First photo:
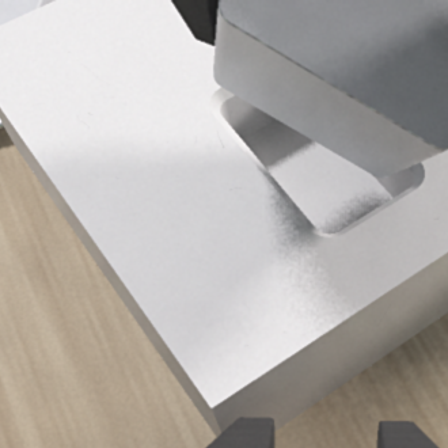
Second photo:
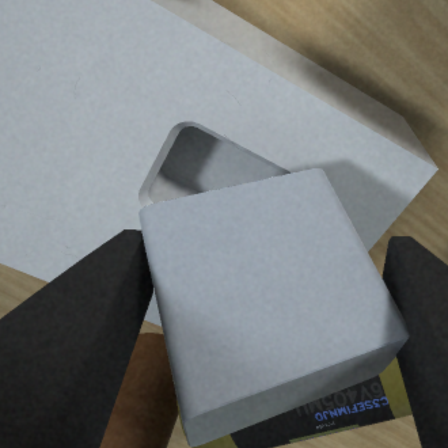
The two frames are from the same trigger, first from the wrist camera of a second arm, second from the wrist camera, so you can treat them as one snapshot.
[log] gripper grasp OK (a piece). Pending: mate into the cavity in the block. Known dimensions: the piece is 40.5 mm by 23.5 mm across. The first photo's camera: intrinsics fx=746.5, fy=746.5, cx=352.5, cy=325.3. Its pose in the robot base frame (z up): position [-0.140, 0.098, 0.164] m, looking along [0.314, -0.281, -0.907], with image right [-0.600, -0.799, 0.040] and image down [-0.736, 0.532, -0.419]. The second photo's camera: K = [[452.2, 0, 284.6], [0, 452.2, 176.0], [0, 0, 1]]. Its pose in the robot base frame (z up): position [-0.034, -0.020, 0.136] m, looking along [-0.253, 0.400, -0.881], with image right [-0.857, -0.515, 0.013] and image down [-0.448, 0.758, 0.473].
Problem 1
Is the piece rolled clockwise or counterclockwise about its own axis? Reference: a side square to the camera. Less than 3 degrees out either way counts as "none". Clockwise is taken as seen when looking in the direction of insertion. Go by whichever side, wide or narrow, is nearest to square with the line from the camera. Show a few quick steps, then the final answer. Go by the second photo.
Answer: Across its leading end, its midline runs from (143, 238) to (316, 197)
Square to the camera, that would run from (148, 248) to (317, 186)
So it's rolled about 13° clockwise
Final answer: Clockwise
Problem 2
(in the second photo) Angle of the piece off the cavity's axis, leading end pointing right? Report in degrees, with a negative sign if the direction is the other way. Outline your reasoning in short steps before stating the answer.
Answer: Leading end at (235, 216)
30 mm back along its center line: (281, 342)
If it were straight, that would be at (220, 315)
The difference has a component of 67.7 px right
At about 5.59 px/mm, that's 67.7 / 5.59 = 12.1 mm
Its rear end leans asin(12.1 / 30) = 24° that way, so its leading end points left
Final answer: -24
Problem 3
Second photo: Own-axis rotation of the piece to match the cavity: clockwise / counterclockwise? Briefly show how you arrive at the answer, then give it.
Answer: Across its leading end, its midline runs from (143, 238) to (316, 197)
Matched to the cavity, that would run from (150, 209) to (301, 222)
So it's rolled about 29° counterclockwise
Final answer: Clockwise
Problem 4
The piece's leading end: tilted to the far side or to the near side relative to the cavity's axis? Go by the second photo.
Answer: Near side
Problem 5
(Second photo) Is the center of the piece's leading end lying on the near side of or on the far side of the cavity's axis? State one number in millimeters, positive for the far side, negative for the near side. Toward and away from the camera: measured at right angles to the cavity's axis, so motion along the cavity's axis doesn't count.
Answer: -4.2
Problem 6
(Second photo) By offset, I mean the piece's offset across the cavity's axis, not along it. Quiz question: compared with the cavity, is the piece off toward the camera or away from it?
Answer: Toward it
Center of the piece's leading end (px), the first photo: (326, 80)
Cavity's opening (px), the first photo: (315, 137)
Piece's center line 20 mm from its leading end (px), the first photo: (346, 53)
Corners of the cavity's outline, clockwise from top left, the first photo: (212, 100), (306, 51), (422, 175), (325, 234)
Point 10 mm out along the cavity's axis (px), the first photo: (315, 104)
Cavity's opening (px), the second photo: (237, 202)
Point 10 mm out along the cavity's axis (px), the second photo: (234, 224)
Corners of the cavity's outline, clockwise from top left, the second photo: (183, 124), (332, 202), (282, 267), (142, 202)
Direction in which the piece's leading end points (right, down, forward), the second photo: [-0.35, -0.74, 0.57]
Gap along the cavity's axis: 13.0 mm
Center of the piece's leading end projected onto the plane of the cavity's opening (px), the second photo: (239, 188)
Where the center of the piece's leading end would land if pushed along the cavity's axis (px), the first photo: (326, 124)
